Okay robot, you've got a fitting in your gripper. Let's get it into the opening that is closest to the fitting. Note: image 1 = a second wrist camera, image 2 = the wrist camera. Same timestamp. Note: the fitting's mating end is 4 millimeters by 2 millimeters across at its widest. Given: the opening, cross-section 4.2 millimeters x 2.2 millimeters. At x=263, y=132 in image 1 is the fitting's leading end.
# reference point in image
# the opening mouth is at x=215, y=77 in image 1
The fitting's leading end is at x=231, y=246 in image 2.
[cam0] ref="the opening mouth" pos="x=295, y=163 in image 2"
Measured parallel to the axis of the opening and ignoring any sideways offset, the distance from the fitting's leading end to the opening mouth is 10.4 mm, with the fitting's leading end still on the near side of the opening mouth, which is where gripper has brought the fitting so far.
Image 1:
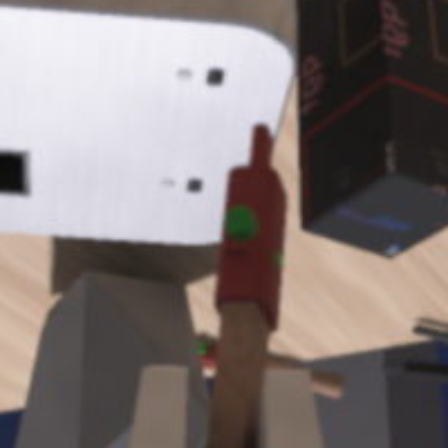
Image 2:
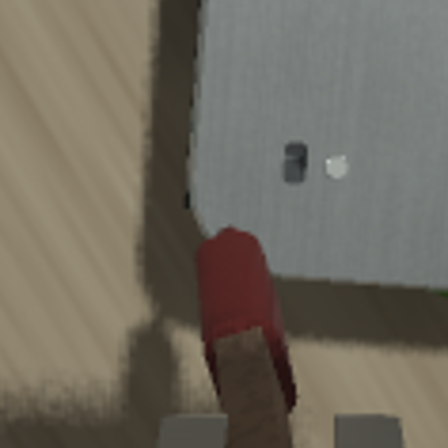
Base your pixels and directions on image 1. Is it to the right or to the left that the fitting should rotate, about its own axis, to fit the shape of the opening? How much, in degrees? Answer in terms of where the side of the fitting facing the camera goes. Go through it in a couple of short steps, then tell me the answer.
Across its leading end, its midline runs from x=255, y=133 to x=271, y=132
Matched to the opening, that would run from x=254, y=131 to x=271, y=133
So it's rolled about 21° to the left
So: right, 21°
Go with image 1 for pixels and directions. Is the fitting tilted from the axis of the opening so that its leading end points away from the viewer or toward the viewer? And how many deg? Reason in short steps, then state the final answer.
If it were straight, the fitting would be seen about 59° from end-on
It's seen about 57° from end-on
Its rear end leans 59 - 57 = 2° toward the viewer, so its leading end points away from the viewer
So: away, 2°
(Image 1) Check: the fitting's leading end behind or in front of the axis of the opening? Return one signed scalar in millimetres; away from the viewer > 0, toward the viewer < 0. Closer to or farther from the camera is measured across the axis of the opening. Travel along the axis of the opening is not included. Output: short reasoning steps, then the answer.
Image 1: leading end at x=263, y=132, opening at x=215, y=77
Image 2: leading end at x=231, y=246, opening at x=295, y=163
Let g be the gap along the axis, d the offset away from image 1's camera, and s the offset to the right in image 1
s ≈ 5.9 mm
In image 1 it looks 6.4 mm out along the axis: 0.83 g + 0.55 d - 0.01 s = 6.4
In image 2 it looks 7.1 mm out along the axis: 0.32 g - 0.95 d - 0.01 s = 7.1
Solving: g = 10.4 mm, d = -4.0 mm
So: -4.0
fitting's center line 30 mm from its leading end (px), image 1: x=240, y=377
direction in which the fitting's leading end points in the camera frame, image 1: [0.10, -0.78, 0.62]
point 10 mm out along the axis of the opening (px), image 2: x=296, y=199
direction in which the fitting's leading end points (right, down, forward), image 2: [-0.09, -0.22, 0.97]
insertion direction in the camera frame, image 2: [-0.01, -0.19, 0.98]
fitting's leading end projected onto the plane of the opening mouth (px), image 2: x=234, y=205
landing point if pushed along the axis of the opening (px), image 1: x=262, y=59
